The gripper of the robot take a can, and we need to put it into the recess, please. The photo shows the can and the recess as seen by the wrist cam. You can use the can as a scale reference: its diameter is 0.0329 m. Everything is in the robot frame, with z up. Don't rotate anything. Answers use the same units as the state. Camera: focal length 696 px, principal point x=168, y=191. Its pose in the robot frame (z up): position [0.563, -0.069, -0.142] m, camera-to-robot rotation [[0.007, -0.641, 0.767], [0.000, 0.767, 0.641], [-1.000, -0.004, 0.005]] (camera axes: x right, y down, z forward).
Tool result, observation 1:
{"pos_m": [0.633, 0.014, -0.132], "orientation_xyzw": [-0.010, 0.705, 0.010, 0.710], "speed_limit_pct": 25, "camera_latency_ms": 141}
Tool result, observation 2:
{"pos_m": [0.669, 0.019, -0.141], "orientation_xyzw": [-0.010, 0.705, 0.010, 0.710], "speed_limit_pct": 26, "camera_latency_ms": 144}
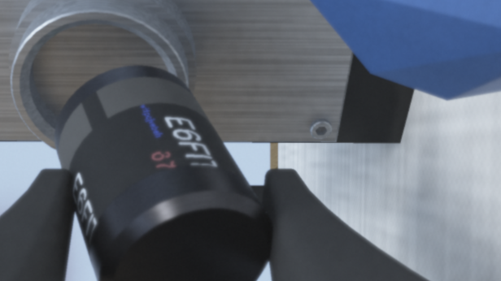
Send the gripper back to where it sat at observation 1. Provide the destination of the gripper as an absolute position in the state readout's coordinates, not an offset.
[0.633, 0.014, -0.132]
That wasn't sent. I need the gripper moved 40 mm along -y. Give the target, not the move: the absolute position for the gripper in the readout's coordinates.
[0.669, -0.021, -0.141]
